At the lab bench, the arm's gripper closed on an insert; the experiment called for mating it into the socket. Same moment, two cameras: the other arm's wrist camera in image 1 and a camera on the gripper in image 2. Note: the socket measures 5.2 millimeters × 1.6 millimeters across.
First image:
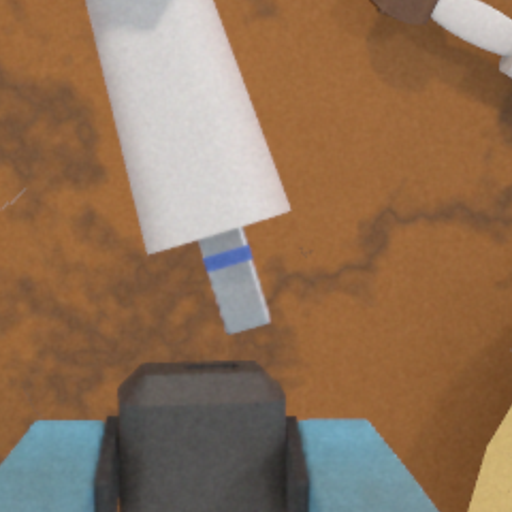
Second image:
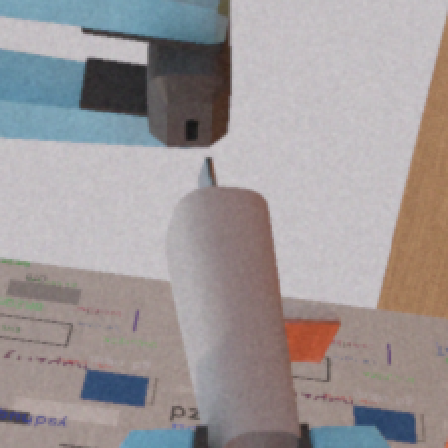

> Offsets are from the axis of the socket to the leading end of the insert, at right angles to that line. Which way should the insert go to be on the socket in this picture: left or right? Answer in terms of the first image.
left

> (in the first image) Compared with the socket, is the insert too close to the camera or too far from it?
Too far

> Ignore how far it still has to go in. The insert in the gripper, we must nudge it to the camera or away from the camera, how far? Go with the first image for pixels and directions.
To the camera, 2 mm.

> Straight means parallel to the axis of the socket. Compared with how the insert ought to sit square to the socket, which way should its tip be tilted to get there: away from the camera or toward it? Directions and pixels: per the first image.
Away from the camera

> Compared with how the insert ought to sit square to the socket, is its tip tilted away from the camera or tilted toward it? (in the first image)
Toward it

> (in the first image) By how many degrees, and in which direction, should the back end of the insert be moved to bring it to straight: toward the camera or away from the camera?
5°, toward the camera

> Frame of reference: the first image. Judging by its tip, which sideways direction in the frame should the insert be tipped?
Left

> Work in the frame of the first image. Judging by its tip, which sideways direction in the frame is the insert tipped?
Right
